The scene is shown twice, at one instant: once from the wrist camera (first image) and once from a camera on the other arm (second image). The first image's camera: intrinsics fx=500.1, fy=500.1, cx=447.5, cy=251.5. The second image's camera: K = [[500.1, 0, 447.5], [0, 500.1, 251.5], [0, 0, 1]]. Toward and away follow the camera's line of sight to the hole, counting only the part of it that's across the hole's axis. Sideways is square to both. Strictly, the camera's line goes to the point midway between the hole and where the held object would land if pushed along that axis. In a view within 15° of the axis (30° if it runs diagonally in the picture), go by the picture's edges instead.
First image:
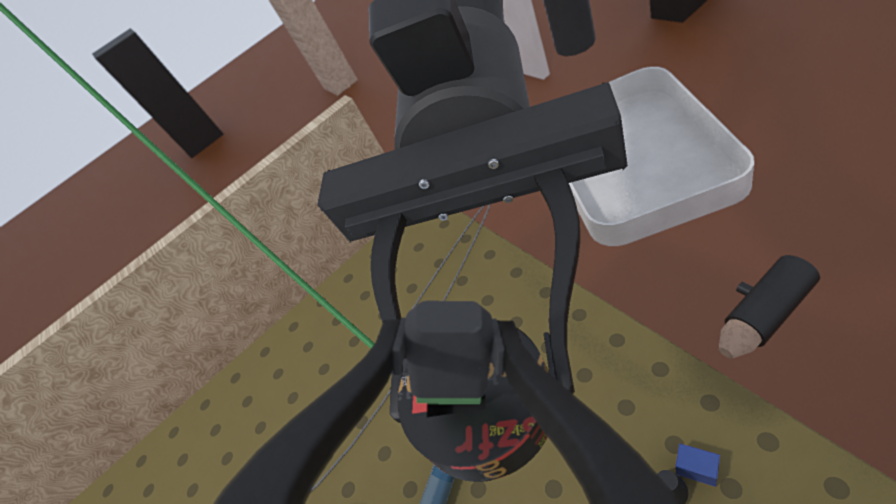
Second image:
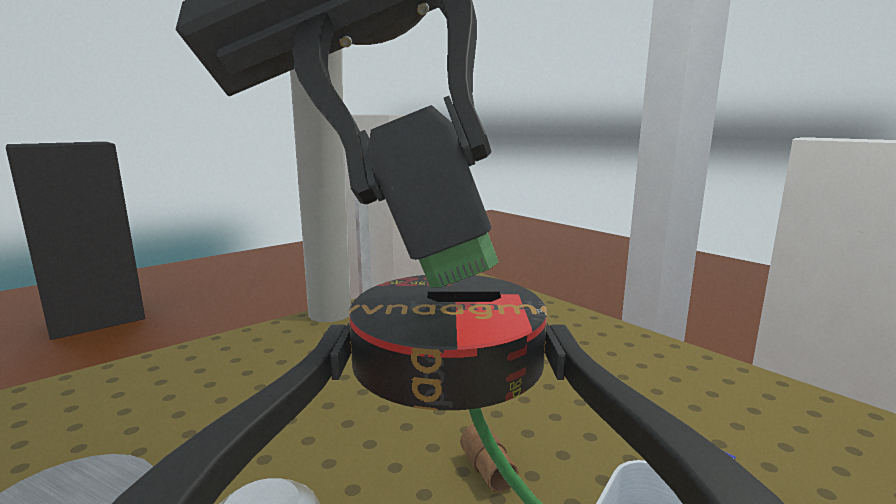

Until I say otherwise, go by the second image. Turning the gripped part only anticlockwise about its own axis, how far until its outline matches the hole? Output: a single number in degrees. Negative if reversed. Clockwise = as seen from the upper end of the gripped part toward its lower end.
0
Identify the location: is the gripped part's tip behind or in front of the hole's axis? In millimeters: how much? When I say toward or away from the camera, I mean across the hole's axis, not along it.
0.1 mm in front
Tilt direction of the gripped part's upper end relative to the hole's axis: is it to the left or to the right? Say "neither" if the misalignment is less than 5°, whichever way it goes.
Left
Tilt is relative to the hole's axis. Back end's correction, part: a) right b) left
a
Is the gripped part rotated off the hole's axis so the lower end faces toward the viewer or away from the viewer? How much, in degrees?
0°
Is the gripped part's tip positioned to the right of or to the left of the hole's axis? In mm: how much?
0.0 mm
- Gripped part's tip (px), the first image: (448, 392)
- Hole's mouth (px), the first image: (455, 401)
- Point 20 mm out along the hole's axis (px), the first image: (432, 374)
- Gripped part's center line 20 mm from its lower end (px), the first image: (448, 363)
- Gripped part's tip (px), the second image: (464, 274)
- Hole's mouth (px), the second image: (464, 296)
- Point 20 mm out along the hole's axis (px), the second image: (464, 228)
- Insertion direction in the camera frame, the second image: [0.00, 0.96, 0.27]
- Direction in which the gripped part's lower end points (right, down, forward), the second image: [0.36, 0.90, 0.24]
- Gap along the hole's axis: 6.6 mm
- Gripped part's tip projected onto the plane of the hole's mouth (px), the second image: (464, 296)
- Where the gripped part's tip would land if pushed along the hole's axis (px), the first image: (455, 400)
